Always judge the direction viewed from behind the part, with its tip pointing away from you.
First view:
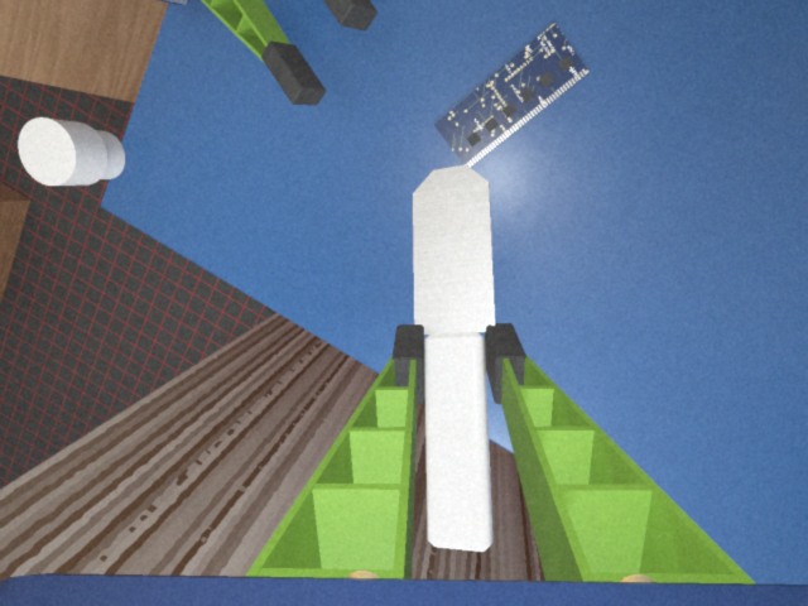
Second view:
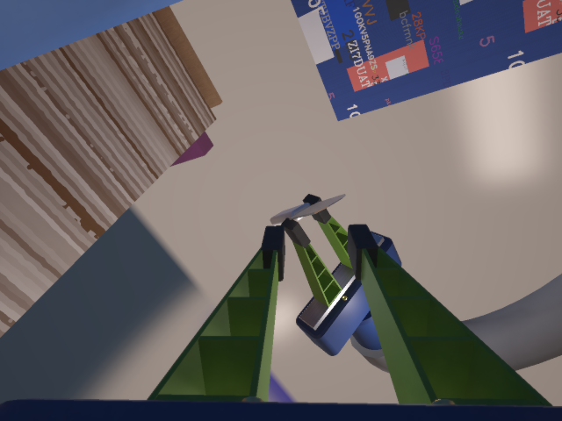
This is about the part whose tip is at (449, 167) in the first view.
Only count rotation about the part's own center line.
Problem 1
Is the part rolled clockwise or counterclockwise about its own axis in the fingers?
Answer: Counterclockwise

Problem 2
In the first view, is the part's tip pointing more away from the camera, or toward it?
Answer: Away

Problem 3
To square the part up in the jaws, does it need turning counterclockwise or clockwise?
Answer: Clockwise
